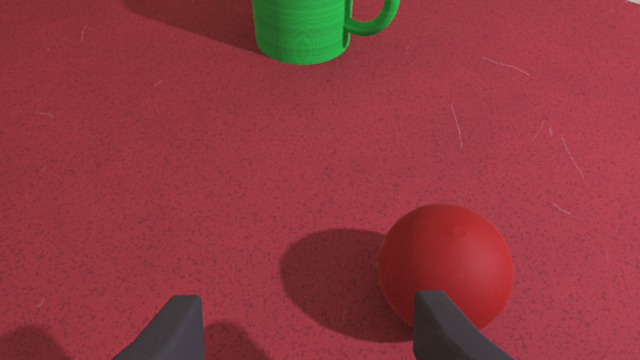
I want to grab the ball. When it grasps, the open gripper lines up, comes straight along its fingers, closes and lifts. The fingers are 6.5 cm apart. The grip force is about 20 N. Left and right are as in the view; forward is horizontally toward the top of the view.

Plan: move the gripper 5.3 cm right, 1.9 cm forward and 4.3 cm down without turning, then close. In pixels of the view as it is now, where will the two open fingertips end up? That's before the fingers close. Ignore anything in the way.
(359, 324) and (515, 321)

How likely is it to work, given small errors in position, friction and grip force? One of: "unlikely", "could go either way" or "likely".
could go either way
